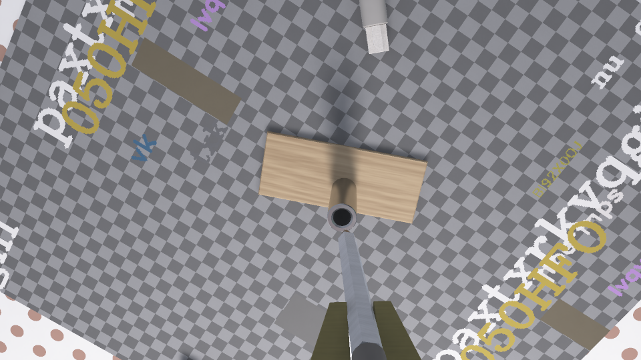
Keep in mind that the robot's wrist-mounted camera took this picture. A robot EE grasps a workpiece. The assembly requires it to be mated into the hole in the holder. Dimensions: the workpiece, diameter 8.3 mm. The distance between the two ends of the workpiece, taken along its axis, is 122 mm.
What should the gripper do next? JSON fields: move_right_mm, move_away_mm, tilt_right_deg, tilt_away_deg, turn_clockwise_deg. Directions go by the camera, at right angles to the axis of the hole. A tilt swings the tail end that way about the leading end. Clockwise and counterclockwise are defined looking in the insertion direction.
{"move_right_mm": -2.1, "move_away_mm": 4.7, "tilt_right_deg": -4, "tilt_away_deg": 6, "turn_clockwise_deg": 0}
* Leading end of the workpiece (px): (345, 229)
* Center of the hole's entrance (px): (341, 218)
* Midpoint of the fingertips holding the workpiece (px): (359, 308)
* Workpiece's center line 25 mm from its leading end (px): (348, 246)
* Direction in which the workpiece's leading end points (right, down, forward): [0.01, -0.18, 0.98]
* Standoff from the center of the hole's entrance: 27 mm
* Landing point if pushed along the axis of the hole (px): (346, 210)
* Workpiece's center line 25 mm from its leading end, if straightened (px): (344, 251)
